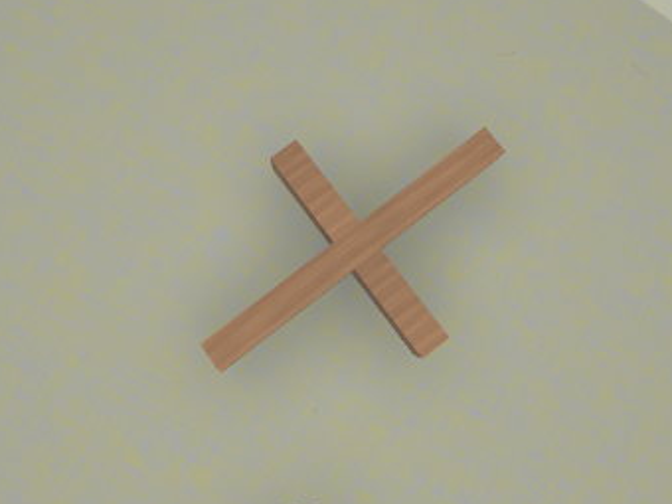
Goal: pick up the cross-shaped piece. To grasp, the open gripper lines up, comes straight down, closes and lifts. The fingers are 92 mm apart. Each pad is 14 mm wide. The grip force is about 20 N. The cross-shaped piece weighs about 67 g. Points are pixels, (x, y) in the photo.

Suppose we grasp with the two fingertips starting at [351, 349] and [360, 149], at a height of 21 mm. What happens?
It's held firmly, and lifts cleanly.
